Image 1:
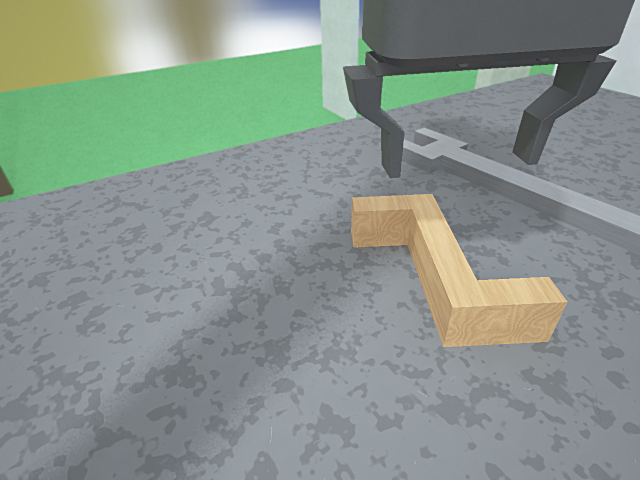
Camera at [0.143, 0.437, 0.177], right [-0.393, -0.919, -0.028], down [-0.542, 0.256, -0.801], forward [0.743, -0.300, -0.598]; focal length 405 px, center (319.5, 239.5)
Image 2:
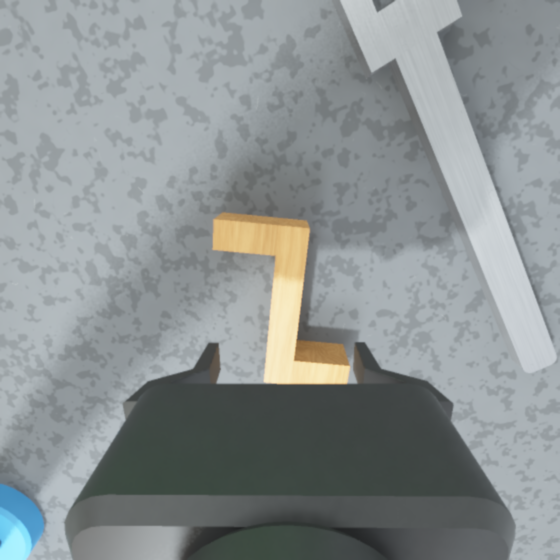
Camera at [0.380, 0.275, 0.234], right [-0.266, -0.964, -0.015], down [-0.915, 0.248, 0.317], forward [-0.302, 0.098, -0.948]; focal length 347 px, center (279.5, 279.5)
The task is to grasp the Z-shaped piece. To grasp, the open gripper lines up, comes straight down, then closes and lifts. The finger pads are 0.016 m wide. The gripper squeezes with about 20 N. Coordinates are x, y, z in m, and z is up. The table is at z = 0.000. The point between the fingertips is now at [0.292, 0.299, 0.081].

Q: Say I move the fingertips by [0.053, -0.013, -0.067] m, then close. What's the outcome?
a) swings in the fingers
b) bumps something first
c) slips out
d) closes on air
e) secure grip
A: b

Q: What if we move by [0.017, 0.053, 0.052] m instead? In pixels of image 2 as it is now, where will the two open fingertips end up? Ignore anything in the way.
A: [39, 425] and [224, 426]

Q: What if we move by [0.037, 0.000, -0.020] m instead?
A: [204, 275] and [331, 275]

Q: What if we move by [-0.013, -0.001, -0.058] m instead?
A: [242, 327] and [342, 326]

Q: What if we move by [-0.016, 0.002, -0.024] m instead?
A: [232, 358] and [347, 358]

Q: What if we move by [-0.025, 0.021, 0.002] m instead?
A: [196, 407] and [324, 407]

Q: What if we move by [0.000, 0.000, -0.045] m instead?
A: [232, 319] and [340, 318]

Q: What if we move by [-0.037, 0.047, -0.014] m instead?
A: [167, 415] and [281, 415]
